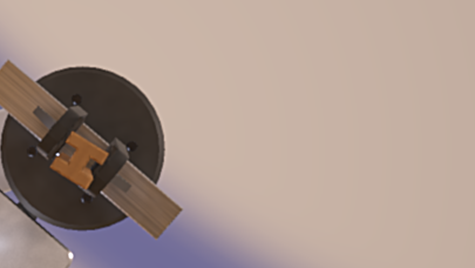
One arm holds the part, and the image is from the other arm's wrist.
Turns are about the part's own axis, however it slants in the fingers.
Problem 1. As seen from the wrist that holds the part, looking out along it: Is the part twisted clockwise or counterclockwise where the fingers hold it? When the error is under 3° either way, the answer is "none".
clockwise
